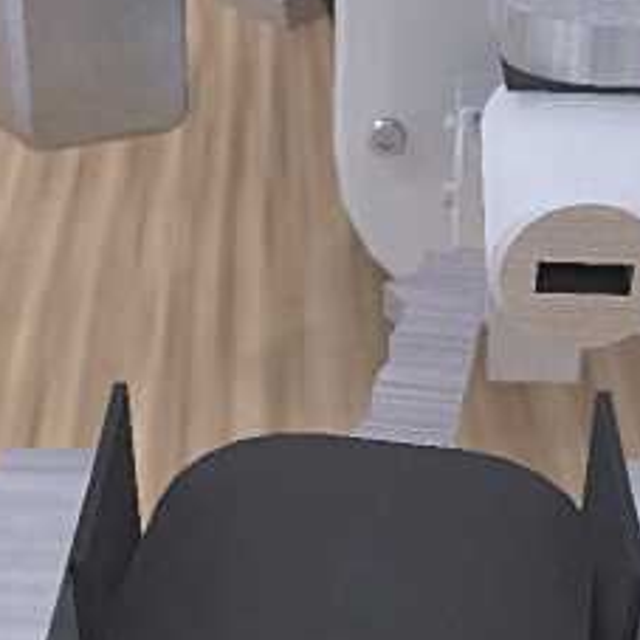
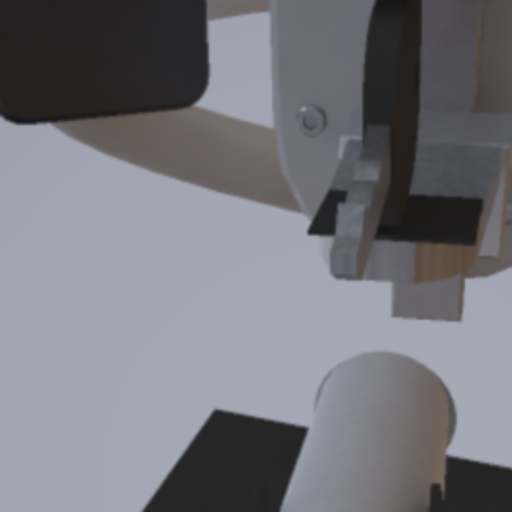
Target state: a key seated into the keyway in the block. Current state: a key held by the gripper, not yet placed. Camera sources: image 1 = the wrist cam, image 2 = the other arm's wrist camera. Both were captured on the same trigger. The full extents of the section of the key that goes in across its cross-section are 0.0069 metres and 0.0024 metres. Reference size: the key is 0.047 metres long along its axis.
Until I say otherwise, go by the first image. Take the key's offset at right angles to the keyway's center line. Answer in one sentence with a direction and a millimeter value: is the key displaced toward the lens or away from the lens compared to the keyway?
It is displaced 6.3 mm toward the lens.
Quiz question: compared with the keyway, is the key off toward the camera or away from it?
Toward it
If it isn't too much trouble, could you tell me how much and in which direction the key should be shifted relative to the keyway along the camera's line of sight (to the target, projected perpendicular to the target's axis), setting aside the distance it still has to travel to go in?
6.3 mm away from the camera
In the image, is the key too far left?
Yes
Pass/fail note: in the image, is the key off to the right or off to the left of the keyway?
Off to the left
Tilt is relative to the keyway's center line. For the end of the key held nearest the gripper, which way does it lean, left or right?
left
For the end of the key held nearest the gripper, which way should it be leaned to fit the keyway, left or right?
right
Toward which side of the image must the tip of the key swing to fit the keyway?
Left
